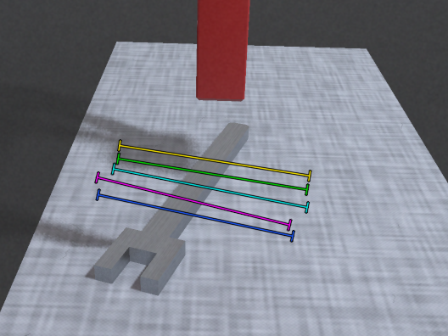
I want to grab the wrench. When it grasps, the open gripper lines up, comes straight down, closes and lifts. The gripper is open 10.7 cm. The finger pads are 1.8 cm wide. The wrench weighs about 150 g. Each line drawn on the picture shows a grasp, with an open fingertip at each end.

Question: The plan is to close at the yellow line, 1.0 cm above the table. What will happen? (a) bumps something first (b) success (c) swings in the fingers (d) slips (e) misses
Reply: e
